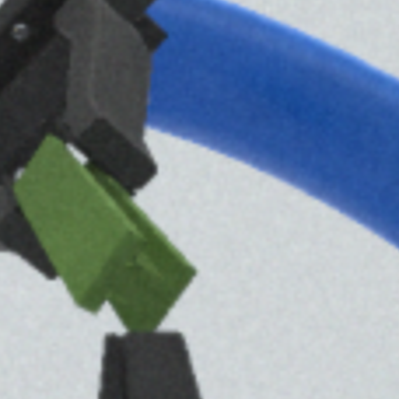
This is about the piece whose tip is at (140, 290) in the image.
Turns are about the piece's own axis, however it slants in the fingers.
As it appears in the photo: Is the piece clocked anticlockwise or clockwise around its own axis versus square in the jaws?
Anticlockwise
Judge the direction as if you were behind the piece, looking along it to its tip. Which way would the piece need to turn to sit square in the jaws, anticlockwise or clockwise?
Anticlockwise
